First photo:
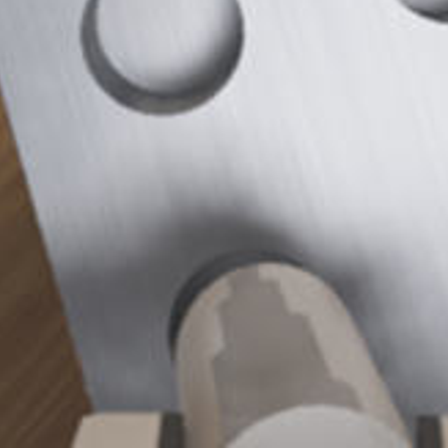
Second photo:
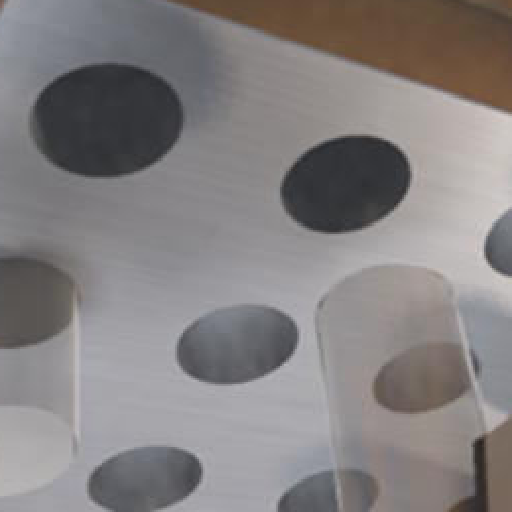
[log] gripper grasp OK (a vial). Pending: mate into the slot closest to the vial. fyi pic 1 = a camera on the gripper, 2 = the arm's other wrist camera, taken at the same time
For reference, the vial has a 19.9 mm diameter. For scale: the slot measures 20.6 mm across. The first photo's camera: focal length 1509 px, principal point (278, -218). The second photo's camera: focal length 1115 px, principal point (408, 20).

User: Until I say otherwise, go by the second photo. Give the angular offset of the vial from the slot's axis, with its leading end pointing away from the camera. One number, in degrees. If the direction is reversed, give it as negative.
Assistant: -2.4
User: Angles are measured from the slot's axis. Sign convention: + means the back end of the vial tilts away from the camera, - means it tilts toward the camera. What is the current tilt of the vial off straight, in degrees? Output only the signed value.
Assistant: +2.4
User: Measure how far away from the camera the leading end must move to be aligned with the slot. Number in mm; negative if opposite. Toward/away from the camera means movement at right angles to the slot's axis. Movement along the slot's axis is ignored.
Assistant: -4
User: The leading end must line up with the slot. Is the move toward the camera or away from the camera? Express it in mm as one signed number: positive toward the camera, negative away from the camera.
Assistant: 4
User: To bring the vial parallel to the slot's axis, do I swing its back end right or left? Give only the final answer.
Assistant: Right
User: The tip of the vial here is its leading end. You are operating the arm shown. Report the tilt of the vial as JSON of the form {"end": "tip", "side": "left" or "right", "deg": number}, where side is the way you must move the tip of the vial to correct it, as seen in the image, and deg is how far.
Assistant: {"end": "tip", "side": "left", "deg": 3.7}
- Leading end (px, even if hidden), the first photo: (266, 354)
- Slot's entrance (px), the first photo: (251, 333)
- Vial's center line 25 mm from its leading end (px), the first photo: (289, 437)
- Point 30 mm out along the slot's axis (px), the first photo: (251, 420)
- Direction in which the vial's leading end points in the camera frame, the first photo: [-0.09, 0.07, 0.99]
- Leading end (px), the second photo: (384, 304)
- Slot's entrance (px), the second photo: (347, 185)
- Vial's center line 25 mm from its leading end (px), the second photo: (416, 469)
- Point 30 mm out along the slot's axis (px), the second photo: (389, 343)
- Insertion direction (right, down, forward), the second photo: [-0.23, -0.58, 0.78]
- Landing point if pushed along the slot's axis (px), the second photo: (355, 202)
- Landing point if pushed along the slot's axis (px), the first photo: (265, 302)
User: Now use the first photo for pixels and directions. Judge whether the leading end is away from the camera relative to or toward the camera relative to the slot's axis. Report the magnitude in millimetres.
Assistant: Toward, 4 mm
